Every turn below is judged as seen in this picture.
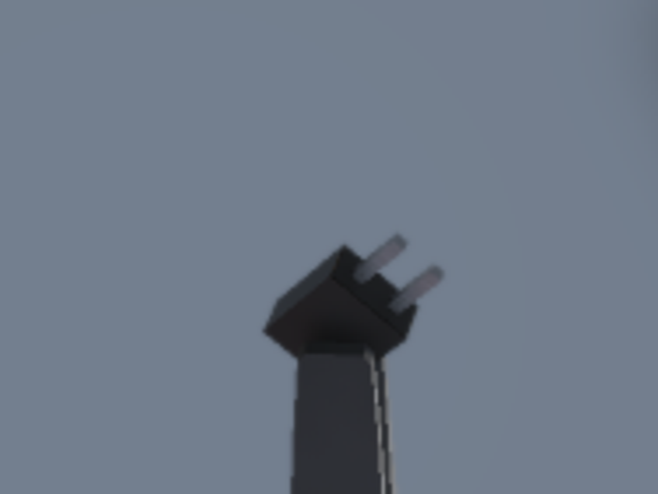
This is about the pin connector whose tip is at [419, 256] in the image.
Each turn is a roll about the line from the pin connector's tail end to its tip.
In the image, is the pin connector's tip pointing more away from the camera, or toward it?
Toward

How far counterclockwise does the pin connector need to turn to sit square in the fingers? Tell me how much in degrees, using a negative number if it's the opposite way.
13
